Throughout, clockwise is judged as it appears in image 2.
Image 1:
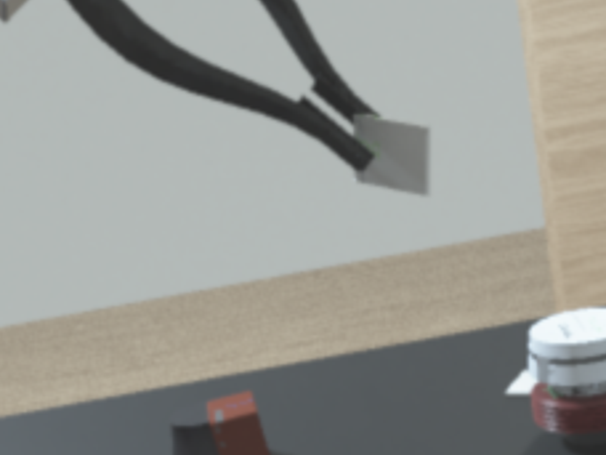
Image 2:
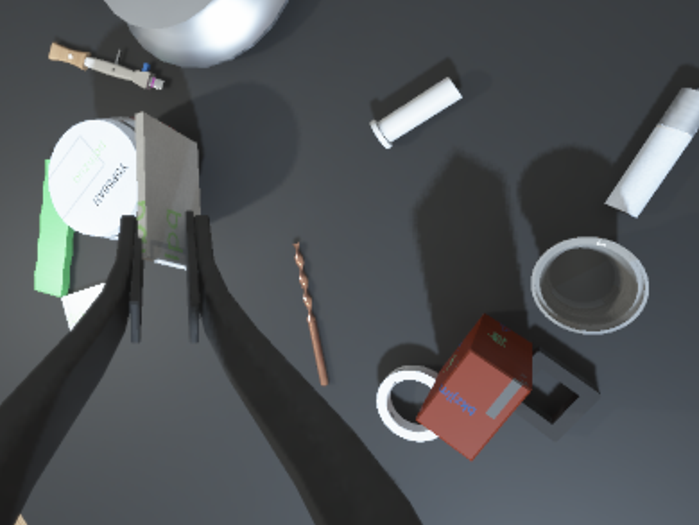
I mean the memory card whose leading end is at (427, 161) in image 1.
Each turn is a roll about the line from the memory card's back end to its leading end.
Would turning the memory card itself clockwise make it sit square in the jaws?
Yes
